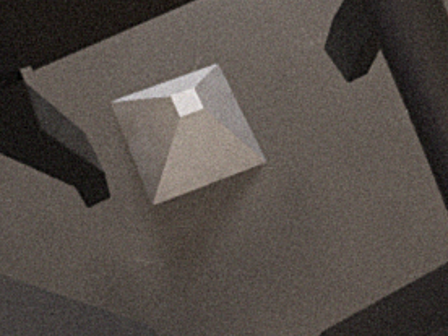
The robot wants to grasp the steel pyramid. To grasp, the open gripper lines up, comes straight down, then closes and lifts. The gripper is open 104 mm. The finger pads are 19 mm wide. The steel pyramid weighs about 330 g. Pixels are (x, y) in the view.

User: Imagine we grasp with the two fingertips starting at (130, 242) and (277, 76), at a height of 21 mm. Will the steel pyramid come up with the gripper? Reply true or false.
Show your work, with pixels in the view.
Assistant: Way in: clear.
The fingers overlap it by 6 mm from their tips.
They meet a corner or a slope.
That's too steep for friction to hold.
Answer: false
